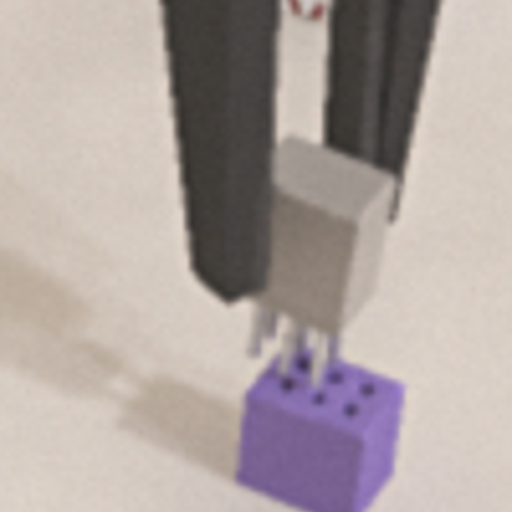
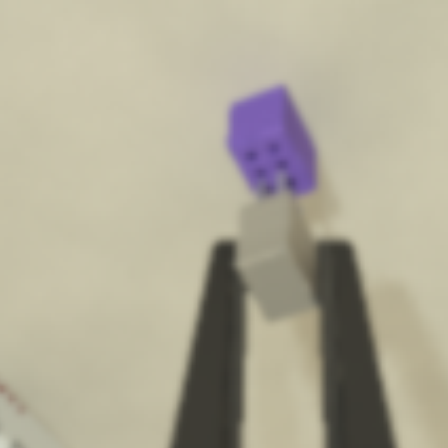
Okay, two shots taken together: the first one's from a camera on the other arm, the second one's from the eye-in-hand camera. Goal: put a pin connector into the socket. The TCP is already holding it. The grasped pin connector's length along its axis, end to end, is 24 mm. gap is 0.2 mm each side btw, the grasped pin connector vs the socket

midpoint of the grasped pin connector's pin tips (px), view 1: [292, 358]
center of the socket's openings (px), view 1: [325, 386]
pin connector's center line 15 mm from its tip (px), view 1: [311, 247]
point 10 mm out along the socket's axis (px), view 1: [335, 310]
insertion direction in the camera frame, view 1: [0.03, 0.72, 0.70]
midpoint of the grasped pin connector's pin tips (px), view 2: [280, 195]
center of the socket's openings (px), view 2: [272, 170]
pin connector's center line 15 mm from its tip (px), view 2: [279, 251]
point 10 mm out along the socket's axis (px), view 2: [271, 208]
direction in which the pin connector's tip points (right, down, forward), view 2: [0.01, -0.58, 0.81]
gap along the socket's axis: 1.5 mm
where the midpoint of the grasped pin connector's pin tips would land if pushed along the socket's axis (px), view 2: [280, 190]
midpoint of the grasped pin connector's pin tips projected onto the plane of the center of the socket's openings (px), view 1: [290, 369]
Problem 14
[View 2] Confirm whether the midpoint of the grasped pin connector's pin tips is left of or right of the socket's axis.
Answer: right
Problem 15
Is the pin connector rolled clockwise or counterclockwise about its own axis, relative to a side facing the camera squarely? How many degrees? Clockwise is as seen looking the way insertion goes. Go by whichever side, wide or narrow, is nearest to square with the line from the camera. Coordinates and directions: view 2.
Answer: 24.7 degrees counterclockwise
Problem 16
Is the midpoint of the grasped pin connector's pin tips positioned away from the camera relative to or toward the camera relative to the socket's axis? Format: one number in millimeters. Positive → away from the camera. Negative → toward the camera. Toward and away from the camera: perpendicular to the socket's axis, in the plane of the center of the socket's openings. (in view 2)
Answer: 3.8
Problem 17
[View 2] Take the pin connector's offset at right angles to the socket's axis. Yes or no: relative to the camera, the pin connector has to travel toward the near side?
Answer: Yes
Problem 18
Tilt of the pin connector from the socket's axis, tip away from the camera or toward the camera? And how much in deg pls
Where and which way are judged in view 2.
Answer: 3.4 degrees away
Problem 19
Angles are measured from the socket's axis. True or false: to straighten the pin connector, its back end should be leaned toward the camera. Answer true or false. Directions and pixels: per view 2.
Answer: false
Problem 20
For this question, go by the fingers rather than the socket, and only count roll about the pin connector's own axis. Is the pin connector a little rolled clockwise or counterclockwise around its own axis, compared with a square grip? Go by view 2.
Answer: counterclockwise
